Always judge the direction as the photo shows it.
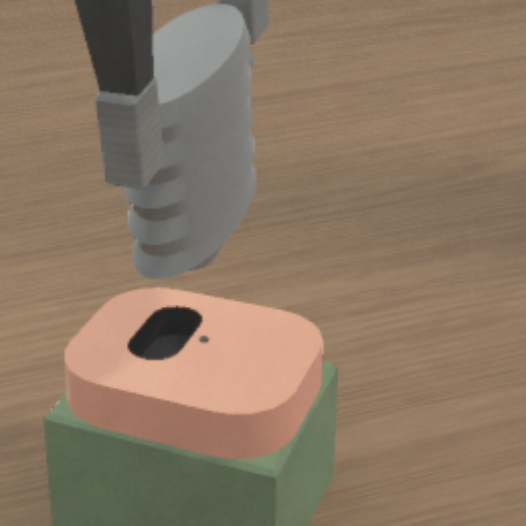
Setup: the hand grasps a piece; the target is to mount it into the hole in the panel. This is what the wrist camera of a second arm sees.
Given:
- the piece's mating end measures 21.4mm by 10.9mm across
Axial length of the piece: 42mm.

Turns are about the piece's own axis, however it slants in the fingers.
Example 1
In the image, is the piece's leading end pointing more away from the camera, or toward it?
Away
